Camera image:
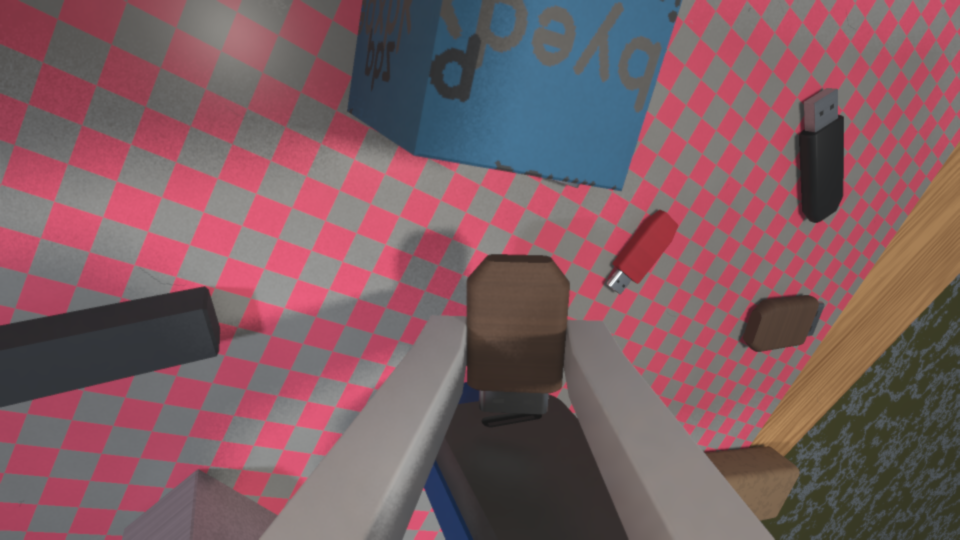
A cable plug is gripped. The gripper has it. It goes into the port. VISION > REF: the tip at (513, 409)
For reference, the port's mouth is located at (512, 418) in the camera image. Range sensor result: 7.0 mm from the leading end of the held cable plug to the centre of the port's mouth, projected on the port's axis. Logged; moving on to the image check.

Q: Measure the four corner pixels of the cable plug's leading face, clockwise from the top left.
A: (480, 403), (546, 406), (547, 415), (479, 412)

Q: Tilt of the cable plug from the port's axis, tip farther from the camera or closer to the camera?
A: Farther

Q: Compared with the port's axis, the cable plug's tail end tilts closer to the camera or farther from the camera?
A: Closer

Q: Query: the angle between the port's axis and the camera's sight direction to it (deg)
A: 54

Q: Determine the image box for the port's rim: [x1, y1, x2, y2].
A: [479, 408, 544, 428]

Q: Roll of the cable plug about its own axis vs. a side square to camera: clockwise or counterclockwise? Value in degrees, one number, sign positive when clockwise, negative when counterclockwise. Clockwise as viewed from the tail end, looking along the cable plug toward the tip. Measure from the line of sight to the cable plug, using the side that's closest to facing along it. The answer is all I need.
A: -2

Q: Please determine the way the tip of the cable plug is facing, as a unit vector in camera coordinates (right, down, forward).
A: [-0.01, 0.93, 0.37]

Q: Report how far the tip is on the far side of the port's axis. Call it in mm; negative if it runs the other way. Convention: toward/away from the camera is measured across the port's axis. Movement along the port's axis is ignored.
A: -5.6

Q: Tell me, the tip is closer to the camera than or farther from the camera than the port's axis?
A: Closer

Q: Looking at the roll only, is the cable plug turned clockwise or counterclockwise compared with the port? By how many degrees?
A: 27° clockwise

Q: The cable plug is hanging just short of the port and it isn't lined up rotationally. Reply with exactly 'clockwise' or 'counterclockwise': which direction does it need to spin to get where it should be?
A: counterclockwise

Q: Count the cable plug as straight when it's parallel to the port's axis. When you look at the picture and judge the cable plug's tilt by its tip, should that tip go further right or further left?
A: The tip should go further left.

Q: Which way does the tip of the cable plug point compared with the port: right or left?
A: Right

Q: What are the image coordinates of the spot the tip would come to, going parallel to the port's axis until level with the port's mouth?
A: (509, 430)

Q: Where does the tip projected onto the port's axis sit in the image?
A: (516, 397)

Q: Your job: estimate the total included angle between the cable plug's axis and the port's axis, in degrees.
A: 7
